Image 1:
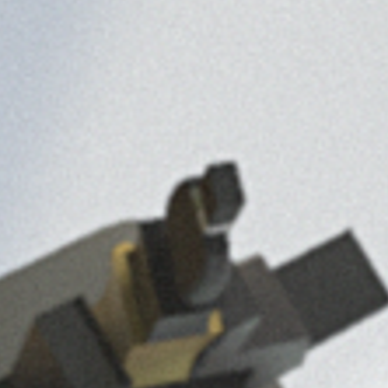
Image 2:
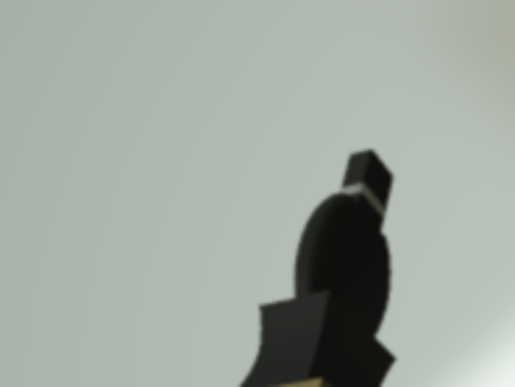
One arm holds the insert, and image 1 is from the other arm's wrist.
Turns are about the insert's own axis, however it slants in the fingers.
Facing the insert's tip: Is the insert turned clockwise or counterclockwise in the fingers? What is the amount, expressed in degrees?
Clockwise, 17°
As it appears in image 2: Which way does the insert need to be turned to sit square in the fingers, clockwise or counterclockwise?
Clockwise
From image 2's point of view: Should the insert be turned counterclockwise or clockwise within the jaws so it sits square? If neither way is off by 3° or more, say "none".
Clockwise
